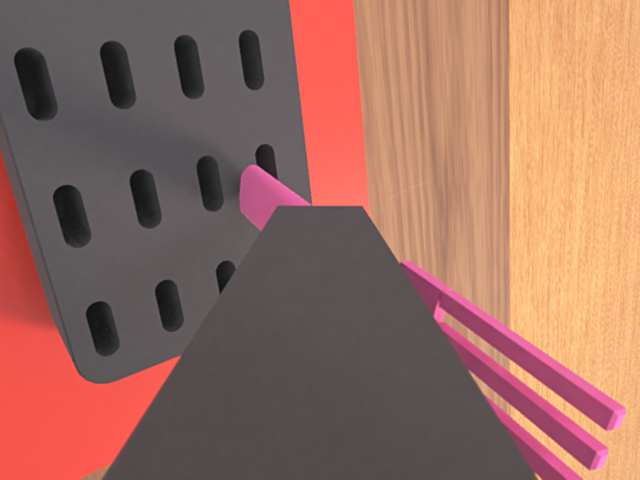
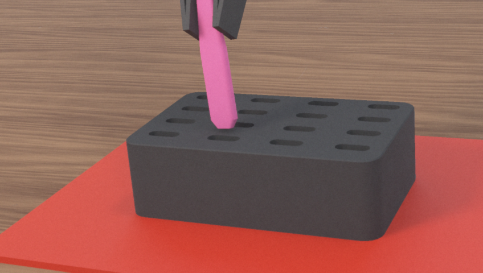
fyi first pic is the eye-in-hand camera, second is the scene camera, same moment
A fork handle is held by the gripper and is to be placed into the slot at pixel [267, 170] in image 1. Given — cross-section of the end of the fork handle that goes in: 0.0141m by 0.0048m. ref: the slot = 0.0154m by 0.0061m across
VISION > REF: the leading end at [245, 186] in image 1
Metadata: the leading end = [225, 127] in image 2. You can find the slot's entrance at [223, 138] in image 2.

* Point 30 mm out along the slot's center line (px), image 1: [328, 185]
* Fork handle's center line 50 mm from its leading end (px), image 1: [332, 260]
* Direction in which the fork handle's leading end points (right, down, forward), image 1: [-0.46, -0.38, 0.81]
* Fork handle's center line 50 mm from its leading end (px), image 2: [208, 18]
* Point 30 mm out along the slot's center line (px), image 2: [217, 74]
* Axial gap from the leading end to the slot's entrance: 0.0018 m
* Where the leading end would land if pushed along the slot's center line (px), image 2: [226, 131]
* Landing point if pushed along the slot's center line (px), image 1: [242, 185]
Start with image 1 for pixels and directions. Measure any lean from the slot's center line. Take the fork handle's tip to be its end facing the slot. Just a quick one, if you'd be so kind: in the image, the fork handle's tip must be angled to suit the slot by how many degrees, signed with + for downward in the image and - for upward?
+10°
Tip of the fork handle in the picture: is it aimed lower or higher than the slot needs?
higher
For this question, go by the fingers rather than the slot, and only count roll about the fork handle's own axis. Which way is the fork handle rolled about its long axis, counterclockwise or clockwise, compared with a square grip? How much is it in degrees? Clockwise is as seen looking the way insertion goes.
Clockwise, 10 degrees
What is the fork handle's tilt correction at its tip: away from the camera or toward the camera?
The tip needs 3° toward the camera.
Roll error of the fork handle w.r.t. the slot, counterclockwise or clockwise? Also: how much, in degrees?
Clockwise, 12 degrees
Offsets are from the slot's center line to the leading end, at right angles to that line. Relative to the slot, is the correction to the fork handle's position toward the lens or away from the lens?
Away from the lens
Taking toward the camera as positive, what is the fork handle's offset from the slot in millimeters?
6.4 mm
